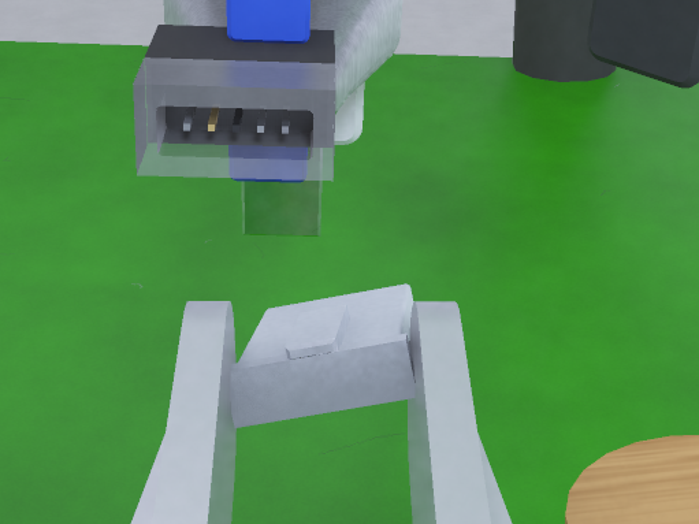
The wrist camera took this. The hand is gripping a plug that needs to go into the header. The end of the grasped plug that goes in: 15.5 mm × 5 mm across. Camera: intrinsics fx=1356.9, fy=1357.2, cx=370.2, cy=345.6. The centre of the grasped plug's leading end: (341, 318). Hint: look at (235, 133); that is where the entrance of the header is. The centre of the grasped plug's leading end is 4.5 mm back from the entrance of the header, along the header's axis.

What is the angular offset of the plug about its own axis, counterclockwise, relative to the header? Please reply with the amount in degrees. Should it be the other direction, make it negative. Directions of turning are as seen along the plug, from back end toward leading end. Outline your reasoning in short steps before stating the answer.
Across its leading end, its midline runs from (270, 331) to (414, 305)
Matched to the header, that would run from (268, 313) to (415, 323)
So it's rolled about 14° counterclockwise
Answer: 14
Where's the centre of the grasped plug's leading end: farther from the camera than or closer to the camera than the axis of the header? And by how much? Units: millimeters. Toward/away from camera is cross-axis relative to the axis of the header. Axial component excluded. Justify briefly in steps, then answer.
Leading end at (341, 318), header at (235, 133)
Gap along the axis ≈ 4.5 mm
Pushed straight in, it lands at (341, 299)
Its miss has a component of 159.2 px farther from the camera
Scale that way ≈ 8.91 px/mm
Offset = 159.2 / 8.91 = 17.9 mm
Answer: Farther, 17.9 mm
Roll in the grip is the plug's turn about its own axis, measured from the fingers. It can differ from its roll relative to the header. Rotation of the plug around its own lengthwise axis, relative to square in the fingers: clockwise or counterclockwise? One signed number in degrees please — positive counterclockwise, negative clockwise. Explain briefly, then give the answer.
Across its leading end, its midline runs from (270, 331) to (414, 305)
Square in the fingers, that would run from (268, 315) to (415, 320)
So it's rolled about 12° counterclockwise
Answer: 12
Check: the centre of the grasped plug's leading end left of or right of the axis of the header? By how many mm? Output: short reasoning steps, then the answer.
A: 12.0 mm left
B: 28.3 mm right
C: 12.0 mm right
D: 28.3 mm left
Leading end at (341, 318), header at (235, 133)
Gap along the axis ≈ 4.5 mm
Pushed straight in, it lands at (341, 299)
Its miss has a component of 115.5 px right
Scale that way ≈ 9.61 px/mm
Offset = 115.5 / 9.61 = 12.0 mm
Answer: C
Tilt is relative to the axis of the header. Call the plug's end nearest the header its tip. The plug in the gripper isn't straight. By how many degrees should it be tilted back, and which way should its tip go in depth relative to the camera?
10°, tip toward the camera
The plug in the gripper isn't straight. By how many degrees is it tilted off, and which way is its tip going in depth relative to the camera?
10°, tip away from the camera
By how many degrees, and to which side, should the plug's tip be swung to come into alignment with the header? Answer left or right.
7 degrees, left
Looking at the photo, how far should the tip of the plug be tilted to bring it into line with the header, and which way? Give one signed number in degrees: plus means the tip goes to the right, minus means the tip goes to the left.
-7°
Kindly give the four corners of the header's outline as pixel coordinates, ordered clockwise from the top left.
(155, 105), (313, 110), (312, 160), (157, 155)
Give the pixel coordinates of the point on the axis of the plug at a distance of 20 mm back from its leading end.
(320, 380)
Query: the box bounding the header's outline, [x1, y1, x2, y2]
[155, 105, 313, 160]
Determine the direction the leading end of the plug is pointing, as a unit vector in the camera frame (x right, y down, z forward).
[0.08, -0.30, 0.95]
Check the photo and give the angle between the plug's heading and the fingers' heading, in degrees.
23°
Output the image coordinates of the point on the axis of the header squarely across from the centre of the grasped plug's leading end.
(232, 148)
